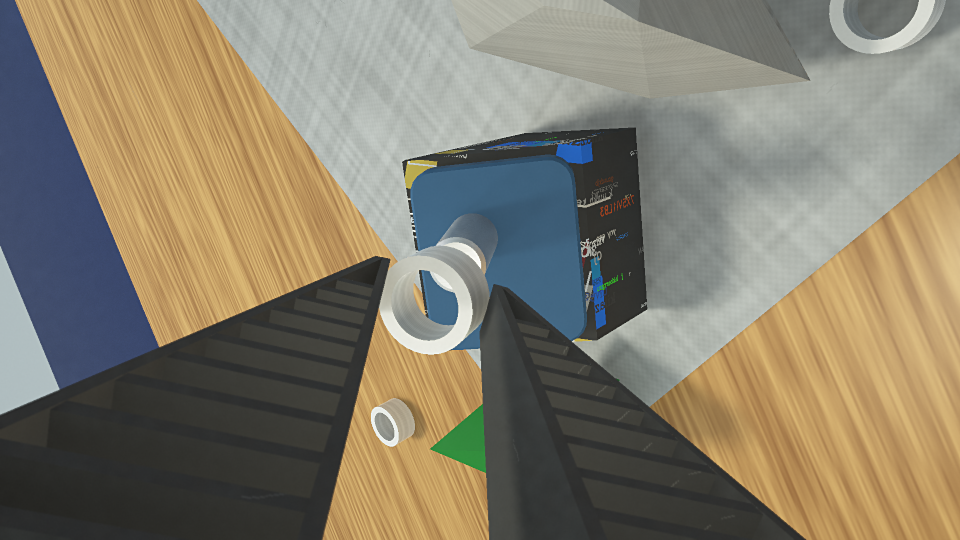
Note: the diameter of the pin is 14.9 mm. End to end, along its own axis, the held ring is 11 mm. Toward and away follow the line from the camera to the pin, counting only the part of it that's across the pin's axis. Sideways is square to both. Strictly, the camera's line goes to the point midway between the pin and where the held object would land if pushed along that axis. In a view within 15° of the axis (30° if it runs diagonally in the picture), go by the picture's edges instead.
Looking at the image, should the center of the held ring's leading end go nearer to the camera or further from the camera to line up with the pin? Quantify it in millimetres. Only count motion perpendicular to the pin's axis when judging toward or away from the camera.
0.5 mm nearer
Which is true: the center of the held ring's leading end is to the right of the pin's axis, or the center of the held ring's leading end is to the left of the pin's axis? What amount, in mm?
0.6 mm right
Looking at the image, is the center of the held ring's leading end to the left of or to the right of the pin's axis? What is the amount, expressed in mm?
0.6 mm right
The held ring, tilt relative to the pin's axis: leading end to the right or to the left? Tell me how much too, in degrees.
12° right
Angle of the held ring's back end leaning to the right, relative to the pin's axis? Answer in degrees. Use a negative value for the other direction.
-12
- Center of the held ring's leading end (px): (444, 292)
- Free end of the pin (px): (456, 266)
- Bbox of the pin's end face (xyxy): [432, 242, 481, 289]
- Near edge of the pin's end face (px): (468, 245)
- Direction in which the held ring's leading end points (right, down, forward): [0.33, -0.22, 0.92]
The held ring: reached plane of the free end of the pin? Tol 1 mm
No
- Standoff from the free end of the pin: 19.4 mm
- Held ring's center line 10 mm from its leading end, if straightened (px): (436, 306)
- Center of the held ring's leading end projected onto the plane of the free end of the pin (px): (457, 269)
